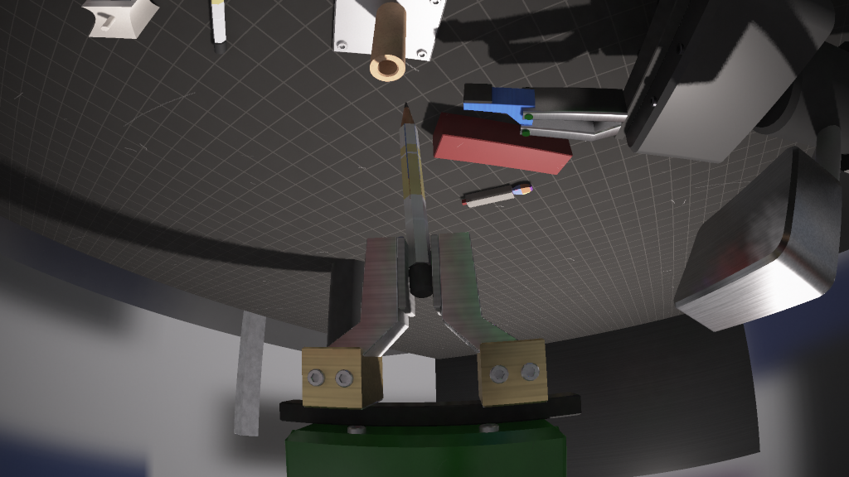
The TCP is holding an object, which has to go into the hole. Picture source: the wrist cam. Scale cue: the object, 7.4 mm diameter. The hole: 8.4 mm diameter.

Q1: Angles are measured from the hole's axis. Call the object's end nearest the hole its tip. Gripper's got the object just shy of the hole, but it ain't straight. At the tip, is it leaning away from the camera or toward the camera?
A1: Away
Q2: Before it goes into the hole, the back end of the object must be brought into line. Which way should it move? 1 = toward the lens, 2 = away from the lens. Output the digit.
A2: 2
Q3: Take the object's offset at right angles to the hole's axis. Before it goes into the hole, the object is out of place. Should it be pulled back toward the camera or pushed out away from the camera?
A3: Pulled back
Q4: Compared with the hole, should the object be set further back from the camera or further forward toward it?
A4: Further forward
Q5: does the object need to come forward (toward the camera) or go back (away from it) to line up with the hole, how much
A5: forward, 9.5 mm
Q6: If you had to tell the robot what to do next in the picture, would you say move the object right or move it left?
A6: I'd say move it left.
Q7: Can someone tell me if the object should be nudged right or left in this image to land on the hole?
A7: It should be nudged left.
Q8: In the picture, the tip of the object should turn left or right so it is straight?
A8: right
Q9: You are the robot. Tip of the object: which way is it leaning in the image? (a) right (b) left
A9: b
